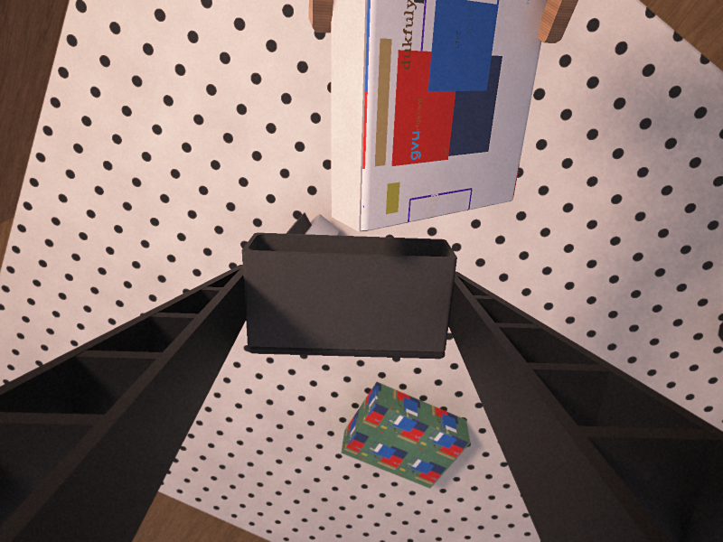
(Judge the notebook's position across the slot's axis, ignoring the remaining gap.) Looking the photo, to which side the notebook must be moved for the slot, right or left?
Left

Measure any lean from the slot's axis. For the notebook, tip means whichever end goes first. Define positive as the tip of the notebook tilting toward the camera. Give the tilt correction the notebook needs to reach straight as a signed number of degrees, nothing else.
4
